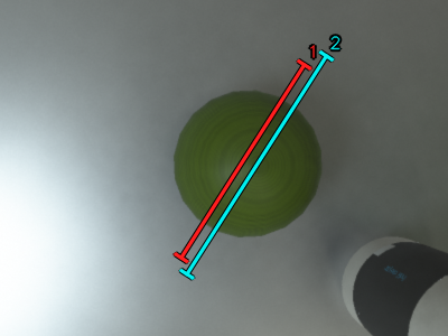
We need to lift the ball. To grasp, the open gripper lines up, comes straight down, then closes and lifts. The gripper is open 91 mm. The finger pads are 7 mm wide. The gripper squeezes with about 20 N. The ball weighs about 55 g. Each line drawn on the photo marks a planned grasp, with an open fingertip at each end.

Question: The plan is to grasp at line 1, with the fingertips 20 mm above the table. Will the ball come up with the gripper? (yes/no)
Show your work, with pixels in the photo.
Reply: Open fingertips: (181, 257) and (304, 64)
Way in: clear.
The fingers overlap it by 36 mm from their tips.
Width at the pads: 55 mm
Once gripped, the pads press on it head-on.
Weight: about 55 g
Center of mass: (246, 164), 1 mm horizontally from the middle of where it's gripped
The pads can hold that.
Answer: yes
